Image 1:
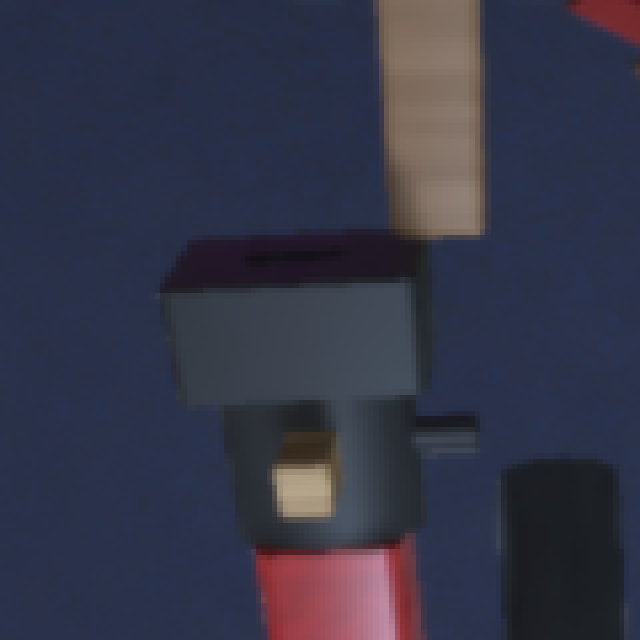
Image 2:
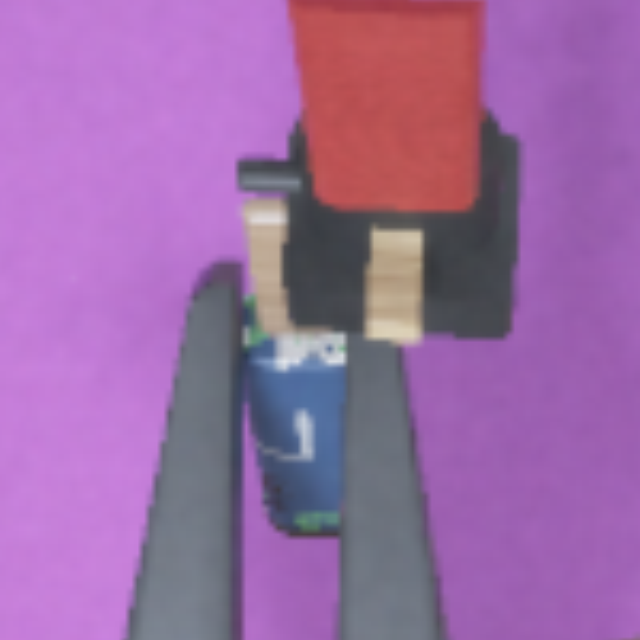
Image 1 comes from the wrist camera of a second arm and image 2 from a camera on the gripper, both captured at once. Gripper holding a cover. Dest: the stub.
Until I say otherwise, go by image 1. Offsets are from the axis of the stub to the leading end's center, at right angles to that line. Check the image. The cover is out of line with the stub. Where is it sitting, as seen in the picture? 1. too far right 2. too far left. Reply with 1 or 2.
2

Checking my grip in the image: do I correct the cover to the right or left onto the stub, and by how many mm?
Right, 10.1 mm

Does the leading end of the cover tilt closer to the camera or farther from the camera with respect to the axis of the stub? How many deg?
Closer, 1°

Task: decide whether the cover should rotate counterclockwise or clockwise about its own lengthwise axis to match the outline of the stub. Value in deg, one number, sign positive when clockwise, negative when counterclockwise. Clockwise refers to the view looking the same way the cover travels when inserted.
-1

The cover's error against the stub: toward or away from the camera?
Toward

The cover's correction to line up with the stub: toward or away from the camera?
Away
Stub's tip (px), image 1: (438, 234)
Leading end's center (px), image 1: (296, 256)
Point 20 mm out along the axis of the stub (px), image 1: (450, 499)
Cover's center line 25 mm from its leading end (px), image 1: (340, 581)
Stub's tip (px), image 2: (283, 209)
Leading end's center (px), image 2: (404, 256)
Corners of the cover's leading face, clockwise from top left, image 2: (297, 172), (519, 183), (511, 341), (289, 330)
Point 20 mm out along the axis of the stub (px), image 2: (271, 90)
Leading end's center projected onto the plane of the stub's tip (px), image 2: (404, 259)
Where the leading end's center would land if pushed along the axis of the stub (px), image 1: (296, 248)

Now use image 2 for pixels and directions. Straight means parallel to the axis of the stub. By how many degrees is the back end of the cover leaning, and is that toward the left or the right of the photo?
2°, toward the left.

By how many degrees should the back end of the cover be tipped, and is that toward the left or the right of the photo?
2°, toward the right.
